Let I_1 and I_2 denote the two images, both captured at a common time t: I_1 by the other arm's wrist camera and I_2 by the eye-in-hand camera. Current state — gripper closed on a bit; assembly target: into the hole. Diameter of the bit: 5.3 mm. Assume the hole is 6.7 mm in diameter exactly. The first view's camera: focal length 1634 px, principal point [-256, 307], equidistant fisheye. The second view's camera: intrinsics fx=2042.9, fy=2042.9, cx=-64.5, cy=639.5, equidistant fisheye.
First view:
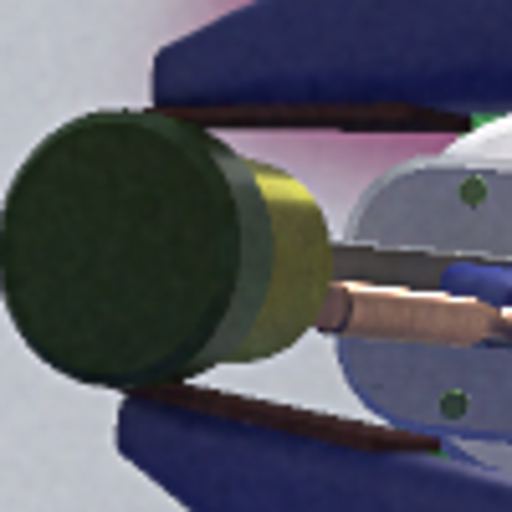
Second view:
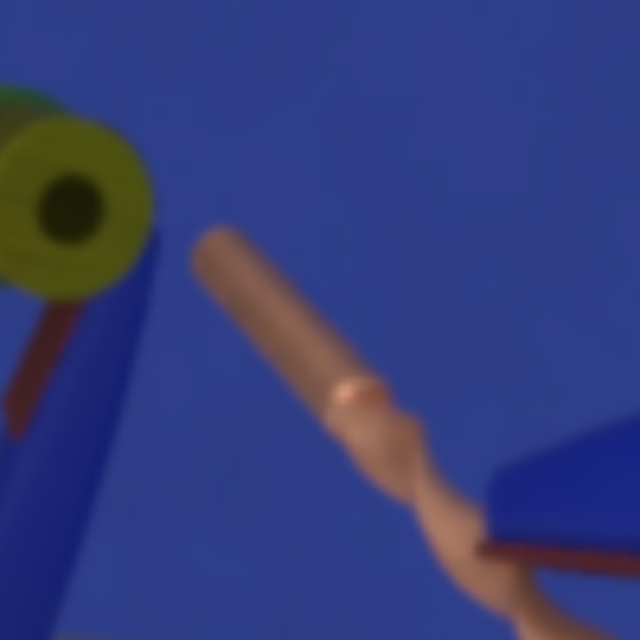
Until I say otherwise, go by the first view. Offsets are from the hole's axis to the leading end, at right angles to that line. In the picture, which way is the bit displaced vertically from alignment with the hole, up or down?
Down
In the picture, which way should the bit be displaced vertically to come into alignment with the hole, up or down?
Up
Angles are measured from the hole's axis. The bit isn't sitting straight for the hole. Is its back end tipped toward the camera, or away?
Toward
